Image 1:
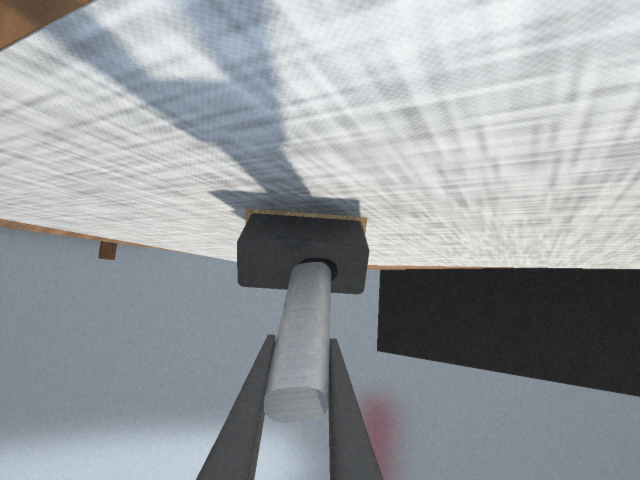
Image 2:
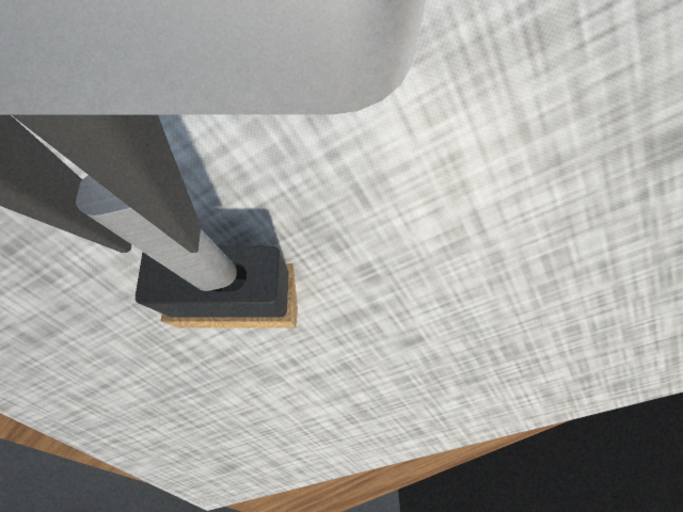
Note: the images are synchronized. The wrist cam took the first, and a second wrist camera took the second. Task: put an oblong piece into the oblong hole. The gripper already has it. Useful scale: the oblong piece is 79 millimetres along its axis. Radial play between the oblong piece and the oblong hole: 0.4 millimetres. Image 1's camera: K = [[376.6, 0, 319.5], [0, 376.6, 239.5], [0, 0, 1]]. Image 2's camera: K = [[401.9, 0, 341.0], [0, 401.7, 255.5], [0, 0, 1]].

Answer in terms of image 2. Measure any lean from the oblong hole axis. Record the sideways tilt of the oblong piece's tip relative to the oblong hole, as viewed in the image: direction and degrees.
Right, 2°
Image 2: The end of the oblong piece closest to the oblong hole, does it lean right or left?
It leans right.
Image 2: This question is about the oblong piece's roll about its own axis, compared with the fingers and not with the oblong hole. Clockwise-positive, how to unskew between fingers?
+14°
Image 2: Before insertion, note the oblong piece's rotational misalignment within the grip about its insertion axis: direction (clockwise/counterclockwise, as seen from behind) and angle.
Counterclockwise, 14°
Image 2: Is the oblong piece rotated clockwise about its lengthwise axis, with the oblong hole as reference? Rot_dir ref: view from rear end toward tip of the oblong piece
no
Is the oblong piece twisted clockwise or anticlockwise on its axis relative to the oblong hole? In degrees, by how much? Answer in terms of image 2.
anticlockwise, 14°
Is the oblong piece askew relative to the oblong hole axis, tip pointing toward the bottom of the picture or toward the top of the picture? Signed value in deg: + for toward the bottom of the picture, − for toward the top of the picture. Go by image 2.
0
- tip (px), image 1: (311, 274)
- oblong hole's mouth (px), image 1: (317, 270)
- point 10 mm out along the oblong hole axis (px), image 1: (317, 280)
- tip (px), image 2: (215, 274)
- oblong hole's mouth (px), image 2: (224, 276)
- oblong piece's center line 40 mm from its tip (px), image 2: (176, 242)
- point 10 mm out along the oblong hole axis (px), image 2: (218, 270)
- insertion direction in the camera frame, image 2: [0.00, 0.32, 0.95]
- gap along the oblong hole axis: 4 mm
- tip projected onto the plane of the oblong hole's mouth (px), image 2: (217, 277)
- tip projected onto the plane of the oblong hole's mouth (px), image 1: (311, 270)
